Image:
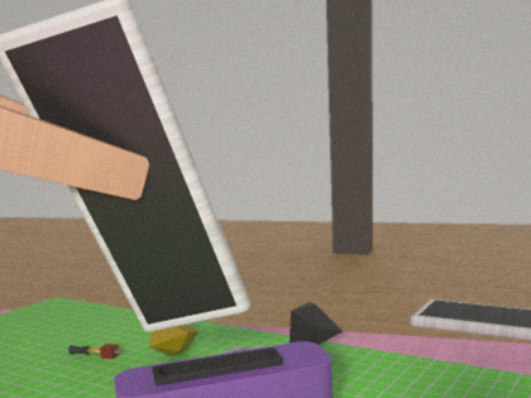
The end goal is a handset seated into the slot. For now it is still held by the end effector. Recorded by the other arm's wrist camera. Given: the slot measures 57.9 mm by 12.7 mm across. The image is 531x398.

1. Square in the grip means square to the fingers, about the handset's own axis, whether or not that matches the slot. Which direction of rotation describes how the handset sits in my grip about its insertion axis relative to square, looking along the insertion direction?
Clockwise

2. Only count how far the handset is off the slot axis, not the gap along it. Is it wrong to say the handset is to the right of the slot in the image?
Yes

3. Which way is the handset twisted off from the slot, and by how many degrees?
Clockwise, 25°

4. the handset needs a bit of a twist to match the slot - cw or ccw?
ccw

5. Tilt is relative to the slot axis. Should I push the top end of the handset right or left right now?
Right

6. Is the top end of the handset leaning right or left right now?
Left

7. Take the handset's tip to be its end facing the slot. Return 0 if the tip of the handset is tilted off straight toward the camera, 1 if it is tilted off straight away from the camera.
1

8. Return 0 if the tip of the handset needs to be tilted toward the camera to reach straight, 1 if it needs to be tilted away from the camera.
0

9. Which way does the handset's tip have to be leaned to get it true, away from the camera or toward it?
Toward
